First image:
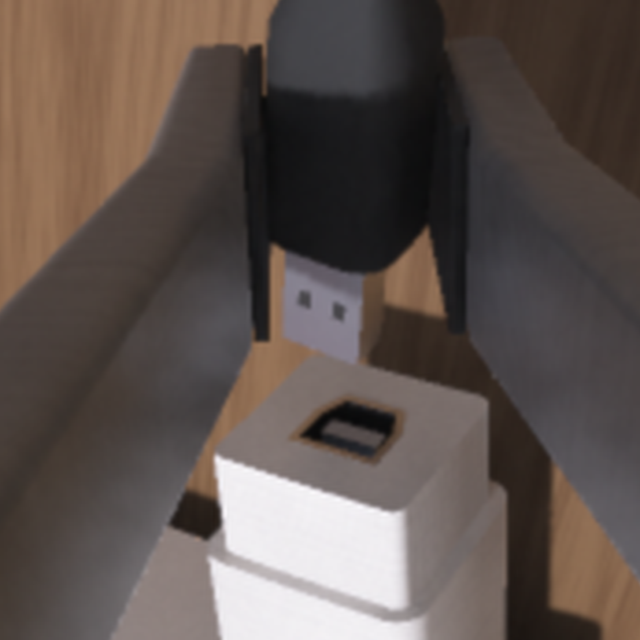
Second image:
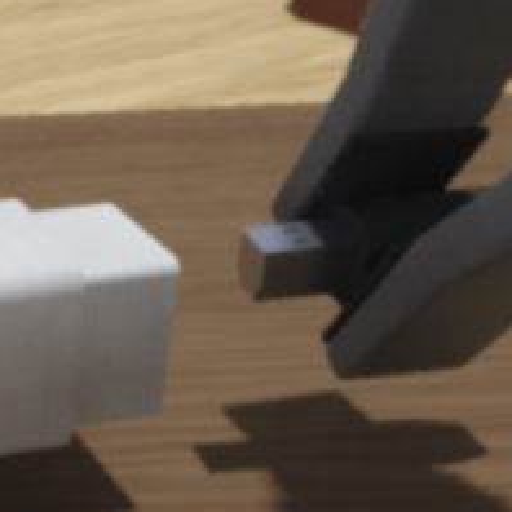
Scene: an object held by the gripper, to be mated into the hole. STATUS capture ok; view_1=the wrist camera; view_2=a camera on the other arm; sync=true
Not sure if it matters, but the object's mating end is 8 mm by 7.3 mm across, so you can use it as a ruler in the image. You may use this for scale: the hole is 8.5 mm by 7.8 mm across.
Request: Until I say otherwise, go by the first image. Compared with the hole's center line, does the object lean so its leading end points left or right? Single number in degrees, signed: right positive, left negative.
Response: -6
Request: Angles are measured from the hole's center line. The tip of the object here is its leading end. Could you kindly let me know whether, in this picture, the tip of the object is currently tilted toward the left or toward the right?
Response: The tip is tilted toward the left.
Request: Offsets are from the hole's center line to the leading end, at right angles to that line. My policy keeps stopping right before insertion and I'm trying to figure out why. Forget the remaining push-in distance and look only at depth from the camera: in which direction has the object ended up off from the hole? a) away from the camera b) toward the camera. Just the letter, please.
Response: b
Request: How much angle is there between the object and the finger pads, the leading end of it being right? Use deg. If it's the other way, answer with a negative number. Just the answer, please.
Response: -4
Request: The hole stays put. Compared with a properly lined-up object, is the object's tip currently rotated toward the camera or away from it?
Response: The tip is rotated 6° away from the camera.
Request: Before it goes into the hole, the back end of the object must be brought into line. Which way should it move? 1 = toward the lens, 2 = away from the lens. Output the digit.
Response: 2
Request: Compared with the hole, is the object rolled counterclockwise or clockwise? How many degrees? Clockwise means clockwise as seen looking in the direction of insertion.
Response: counterclockwise, 1 degree
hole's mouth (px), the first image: (353, 427)
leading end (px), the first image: (338, 332)
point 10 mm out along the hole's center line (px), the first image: (348, 347)
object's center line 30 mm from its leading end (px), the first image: (355, 54)
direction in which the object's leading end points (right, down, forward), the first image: [-0.07, 0.89, 0.46]
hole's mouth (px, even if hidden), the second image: (133, 308)
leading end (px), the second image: (248, 267)
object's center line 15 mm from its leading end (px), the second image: (362, 255)
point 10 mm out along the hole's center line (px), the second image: (203, 298)
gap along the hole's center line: 14.9 mm
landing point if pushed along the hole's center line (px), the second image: (142, 281)
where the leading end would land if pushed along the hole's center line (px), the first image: (346, 455)
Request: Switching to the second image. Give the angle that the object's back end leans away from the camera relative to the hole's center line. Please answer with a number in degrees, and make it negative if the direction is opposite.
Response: -8
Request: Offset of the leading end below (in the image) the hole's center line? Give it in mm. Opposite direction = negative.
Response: -3.2
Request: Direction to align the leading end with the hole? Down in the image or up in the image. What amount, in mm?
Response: down, 3.2 mm
